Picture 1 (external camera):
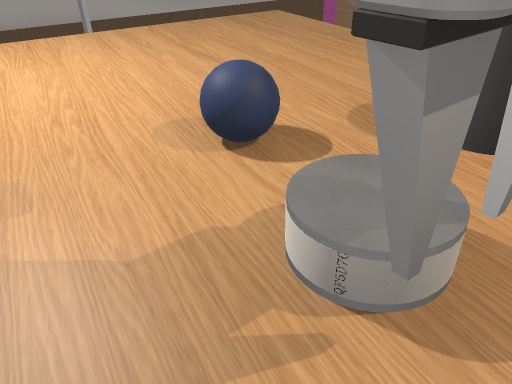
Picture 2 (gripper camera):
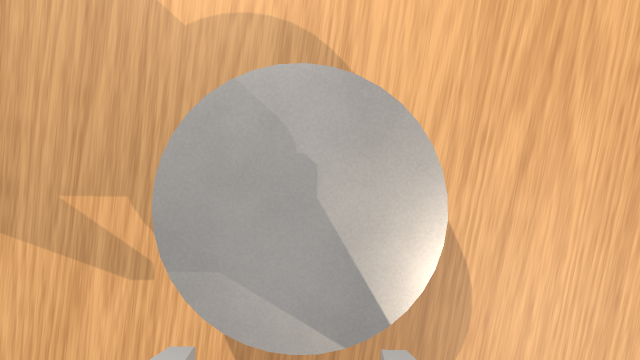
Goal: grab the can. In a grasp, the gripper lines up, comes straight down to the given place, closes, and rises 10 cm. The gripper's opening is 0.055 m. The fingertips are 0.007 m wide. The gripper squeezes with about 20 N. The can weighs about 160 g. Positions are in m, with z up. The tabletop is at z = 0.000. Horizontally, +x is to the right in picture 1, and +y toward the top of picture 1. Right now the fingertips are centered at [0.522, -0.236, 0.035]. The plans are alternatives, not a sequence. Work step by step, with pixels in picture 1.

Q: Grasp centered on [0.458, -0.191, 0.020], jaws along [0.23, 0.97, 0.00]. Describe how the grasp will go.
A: Open fingertips: [279, 242] and [297, 183]
Their height above the table: 0.020 m
Way in: clear.
The fingers overlap it by 0.015 m from their tips.
They meet a corner or a slope.
That's too steep for friction to hold.
Answer: It slips out as the fingers close.

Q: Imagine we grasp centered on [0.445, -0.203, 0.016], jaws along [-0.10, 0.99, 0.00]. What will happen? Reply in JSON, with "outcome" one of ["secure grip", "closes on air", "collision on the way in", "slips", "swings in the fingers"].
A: Open fingertips: [257, 200] and [271, 268]
Their height above the table: 0.016 m
Way in: clear.
Between the pads: nothing. They close 0.008 m to the side of it.
Answer: {"outcome": "closes on air"}
